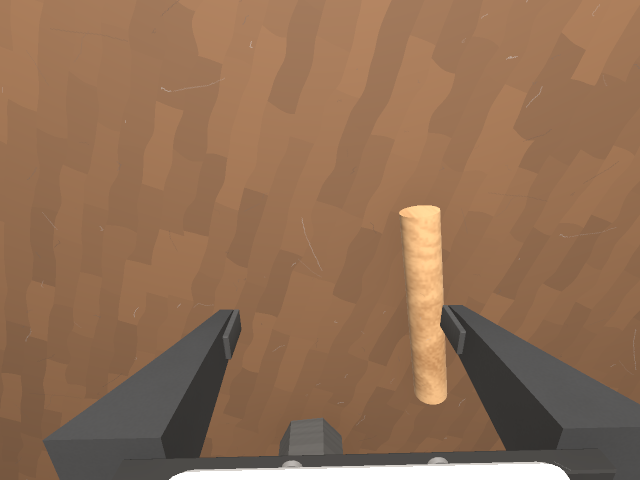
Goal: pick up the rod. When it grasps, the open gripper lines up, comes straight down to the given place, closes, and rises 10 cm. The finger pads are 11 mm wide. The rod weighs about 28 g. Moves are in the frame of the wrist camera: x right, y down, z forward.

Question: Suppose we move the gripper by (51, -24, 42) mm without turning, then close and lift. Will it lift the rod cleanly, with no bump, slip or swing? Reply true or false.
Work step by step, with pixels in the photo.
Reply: Open fingertips: (343, 261) and (500, 258)
Their height above the table: 7 mm
Way in: clear.
The fingers overlap it by 14 mm from their tips.
Width at the pads: 22 mm
Once gripped, the pads press on it about 5° from head-on.
Weight: about 28 g
Center of mass: (425, 311), 34 mm horizontally from the middle of where it's gripped
The pads can hold that.
Answer: true

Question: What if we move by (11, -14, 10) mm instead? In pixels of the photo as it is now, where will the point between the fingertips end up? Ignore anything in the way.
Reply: (361, 283)

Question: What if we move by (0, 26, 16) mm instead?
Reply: (338, 361)

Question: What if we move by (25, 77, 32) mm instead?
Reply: (382, 441)
